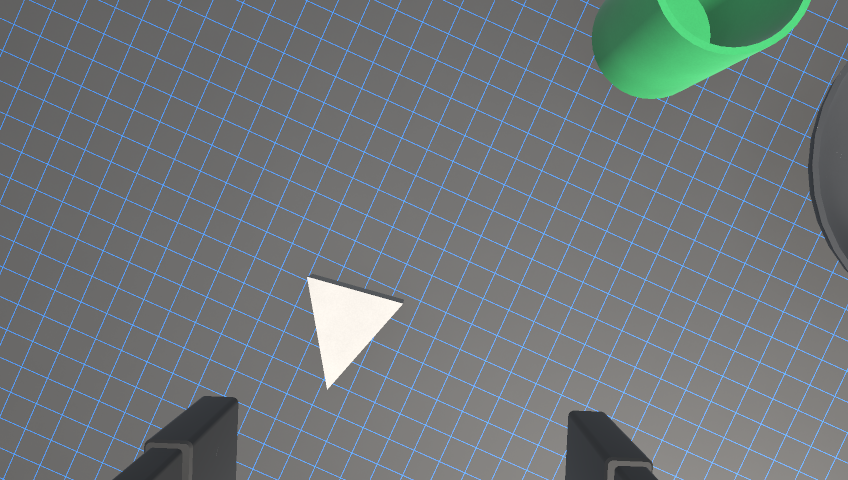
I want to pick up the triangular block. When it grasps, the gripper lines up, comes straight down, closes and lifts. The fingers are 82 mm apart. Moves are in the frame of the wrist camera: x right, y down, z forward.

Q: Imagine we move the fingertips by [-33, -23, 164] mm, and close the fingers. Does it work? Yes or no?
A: Yes

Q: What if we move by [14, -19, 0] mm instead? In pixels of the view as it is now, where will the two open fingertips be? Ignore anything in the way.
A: [292, 366] and [620, 380]

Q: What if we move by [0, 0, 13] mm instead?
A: [253, 426] and [554, 438]

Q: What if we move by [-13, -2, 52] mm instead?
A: [247, 384] and [489, 394]

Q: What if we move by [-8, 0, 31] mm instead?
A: [244, 407] and [513, 417]
